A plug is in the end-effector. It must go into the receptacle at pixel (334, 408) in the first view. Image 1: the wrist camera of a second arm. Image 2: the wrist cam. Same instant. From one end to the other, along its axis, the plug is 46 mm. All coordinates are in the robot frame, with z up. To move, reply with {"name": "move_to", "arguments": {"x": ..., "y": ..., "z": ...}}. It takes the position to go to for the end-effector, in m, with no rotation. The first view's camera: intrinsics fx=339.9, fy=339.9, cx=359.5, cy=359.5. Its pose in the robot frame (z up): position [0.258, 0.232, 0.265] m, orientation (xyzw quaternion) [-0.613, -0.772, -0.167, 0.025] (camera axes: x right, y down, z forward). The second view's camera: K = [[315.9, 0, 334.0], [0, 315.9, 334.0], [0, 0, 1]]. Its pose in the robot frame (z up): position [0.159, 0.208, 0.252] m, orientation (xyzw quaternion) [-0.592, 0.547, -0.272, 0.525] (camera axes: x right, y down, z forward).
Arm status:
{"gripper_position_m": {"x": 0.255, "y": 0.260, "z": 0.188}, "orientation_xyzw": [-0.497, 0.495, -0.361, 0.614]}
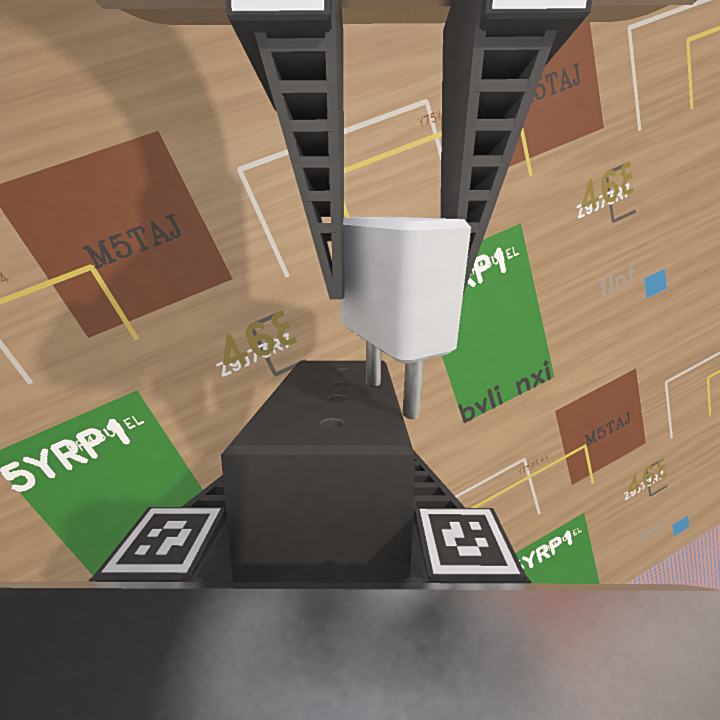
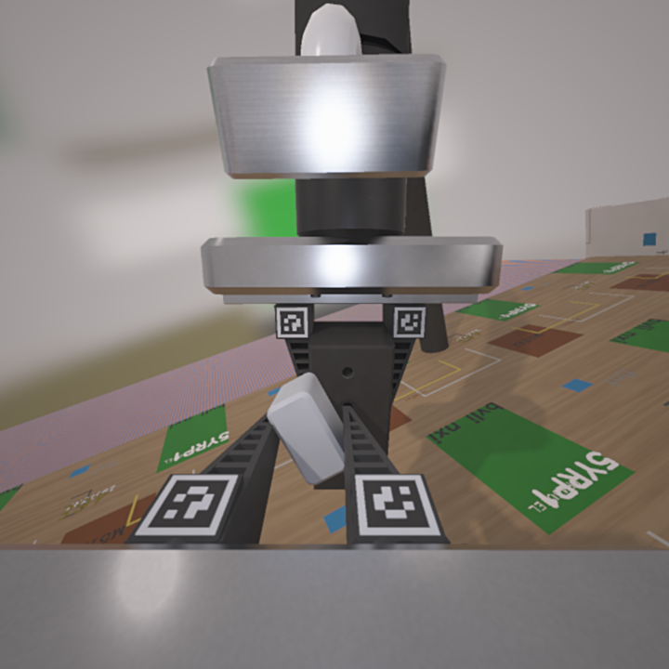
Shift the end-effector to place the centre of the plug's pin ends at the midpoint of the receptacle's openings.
{"name": "move_to", "arguments": {"x": 0.261, "y": 0.246, "z": 0.186}}
